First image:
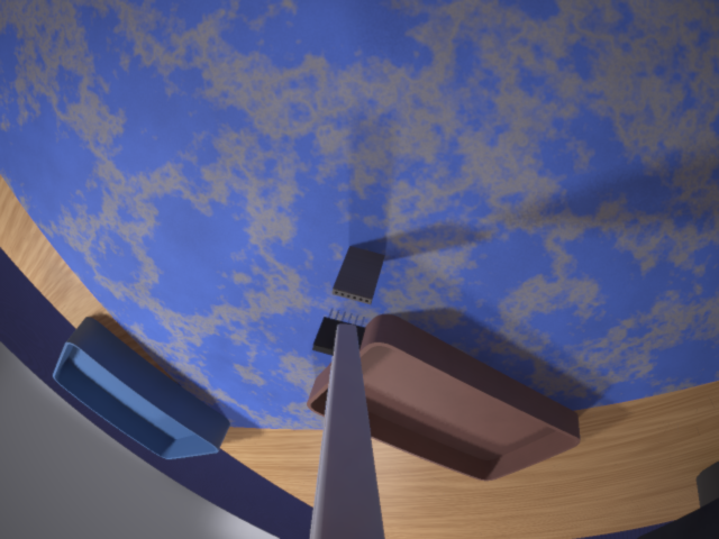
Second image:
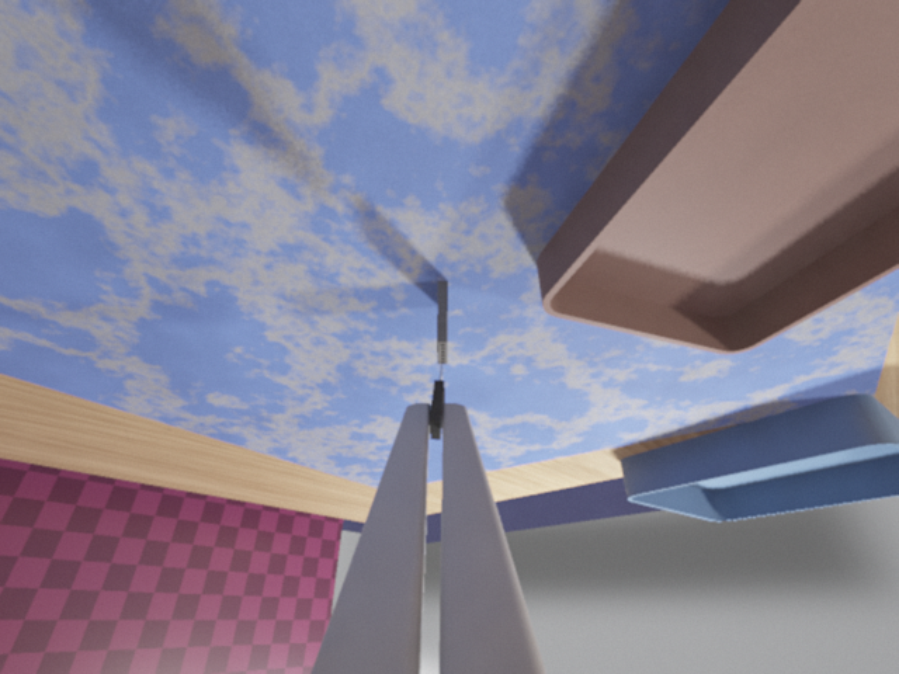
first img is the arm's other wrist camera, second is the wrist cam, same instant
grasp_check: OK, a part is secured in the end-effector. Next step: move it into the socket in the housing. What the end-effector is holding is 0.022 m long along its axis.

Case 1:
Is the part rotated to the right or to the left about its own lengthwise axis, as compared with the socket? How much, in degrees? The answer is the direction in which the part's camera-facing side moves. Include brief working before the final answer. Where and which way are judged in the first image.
Across its tip, its midline runs from [331, 308] to [365, 317]
Matched to the socket, that would run from [331, 308] to [365, 317]
So it's rolled about 0°
Final answer: 0°
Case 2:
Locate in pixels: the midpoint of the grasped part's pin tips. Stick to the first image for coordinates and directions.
[348, 313]
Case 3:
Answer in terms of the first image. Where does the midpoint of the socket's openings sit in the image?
[351, 297]
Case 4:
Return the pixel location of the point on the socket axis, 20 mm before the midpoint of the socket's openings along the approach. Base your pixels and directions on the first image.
[338, 334]
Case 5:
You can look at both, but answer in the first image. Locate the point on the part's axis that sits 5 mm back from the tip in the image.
[345, 321]
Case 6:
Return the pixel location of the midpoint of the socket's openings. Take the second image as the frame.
[442, 353]
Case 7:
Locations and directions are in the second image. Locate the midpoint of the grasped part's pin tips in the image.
[442, 373]
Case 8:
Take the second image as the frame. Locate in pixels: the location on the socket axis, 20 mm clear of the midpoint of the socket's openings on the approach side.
[441, 403]
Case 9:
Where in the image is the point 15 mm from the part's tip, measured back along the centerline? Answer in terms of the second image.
[437, 412]
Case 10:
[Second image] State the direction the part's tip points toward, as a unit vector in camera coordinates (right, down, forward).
[0.10, -0.83, 0.56]
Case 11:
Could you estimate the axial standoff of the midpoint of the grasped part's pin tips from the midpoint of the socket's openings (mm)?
8.8
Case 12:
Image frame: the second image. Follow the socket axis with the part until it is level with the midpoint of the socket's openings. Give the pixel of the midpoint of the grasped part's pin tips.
[442, 352]
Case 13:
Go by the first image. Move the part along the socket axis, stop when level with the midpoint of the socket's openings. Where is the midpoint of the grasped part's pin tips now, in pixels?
[353, 297]
